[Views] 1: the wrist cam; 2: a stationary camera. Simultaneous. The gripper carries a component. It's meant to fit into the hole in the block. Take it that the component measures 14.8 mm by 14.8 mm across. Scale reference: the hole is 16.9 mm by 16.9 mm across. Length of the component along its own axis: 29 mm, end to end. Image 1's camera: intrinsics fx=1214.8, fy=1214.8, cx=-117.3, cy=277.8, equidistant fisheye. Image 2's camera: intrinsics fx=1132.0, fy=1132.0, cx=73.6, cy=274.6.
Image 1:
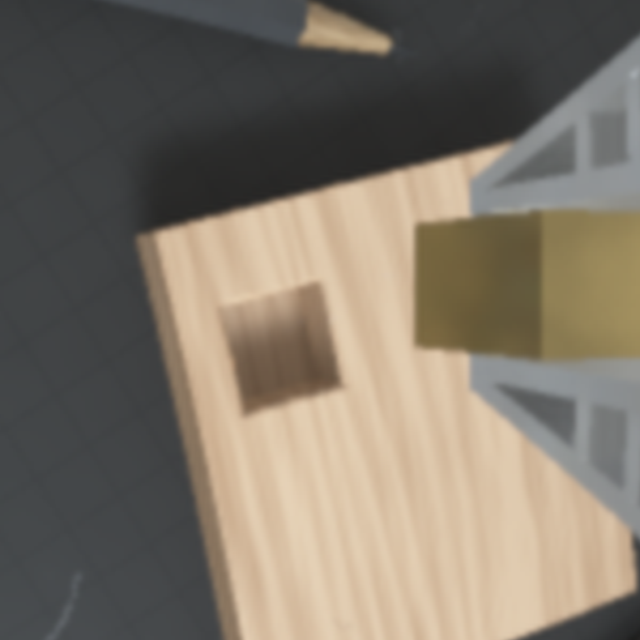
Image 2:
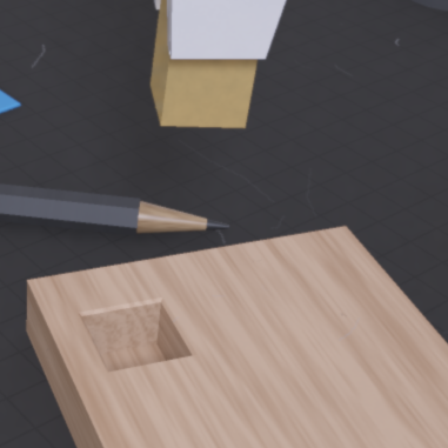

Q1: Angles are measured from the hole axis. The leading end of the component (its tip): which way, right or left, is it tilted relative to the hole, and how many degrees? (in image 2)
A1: Left, 2°
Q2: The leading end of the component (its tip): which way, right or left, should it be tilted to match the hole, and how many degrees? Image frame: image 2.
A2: Right, 2°
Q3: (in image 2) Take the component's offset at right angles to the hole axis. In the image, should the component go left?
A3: Yes
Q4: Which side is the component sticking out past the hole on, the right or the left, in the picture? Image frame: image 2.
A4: right
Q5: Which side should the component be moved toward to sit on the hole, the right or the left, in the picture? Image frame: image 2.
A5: left
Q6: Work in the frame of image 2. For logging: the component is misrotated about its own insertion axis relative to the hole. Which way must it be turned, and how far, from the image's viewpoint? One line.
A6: counterclockwise 14 degrees
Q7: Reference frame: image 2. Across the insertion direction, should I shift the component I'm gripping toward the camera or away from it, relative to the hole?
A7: I should shift it toward the camera.
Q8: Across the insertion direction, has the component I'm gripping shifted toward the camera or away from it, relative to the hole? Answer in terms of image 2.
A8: It has shifted away from the camera.
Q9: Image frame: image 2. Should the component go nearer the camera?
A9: Yes
